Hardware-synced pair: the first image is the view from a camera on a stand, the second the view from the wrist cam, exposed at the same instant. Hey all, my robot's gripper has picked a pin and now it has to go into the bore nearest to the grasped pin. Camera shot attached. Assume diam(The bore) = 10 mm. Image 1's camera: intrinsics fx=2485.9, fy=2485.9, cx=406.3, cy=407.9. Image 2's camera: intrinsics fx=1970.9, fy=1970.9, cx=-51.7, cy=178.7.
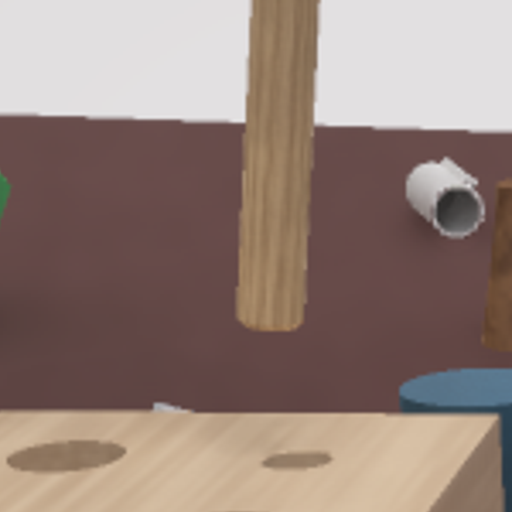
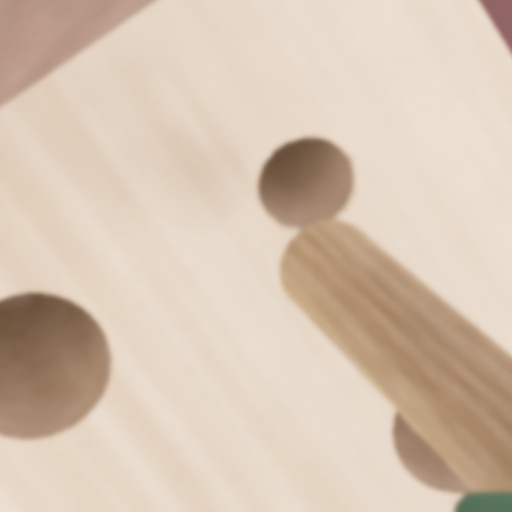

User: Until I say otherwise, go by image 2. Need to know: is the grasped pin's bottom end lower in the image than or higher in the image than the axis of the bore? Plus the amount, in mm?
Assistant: lower, 0.9 mm
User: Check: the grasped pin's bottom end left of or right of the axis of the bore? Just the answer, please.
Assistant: left
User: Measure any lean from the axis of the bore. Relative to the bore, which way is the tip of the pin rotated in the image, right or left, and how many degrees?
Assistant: Left, 4.4 degrees
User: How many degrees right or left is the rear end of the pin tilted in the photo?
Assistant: 4.4° right.
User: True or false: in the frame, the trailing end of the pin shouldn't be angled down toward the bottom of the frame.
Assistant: False
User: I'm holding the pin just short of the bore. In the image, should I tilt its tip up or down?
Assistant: Up
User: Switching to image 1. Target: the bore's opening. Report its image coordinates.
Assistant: [297, 459]
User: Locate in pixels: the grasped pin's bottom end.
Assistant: [269, 325]
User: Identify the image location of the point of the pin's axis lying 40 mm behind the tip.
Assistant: [283, 33]
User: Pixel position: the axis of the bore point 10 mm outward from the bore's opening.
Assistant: [292, 389]
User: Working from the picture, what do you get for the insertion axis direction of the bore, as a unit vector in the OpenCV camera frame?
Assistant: [0.05, 0.97, 0.25]
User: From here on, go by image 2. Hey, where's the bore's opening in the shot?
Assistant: [306, 184]
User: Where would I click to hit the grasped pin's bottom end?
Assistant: [324, 264]
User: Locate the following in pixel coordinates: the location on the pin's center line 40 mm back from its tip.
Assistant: [505, 431]
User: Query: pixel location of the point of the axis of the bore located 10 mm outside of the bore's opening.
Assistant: [332, 219]
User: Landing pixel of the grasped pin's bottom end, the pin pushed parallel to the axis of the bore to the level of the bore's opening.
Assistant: [277, 193]
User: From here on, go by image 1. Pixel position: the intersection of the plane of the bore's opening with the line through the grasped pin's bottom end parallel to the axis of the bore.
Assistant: [278, 457]
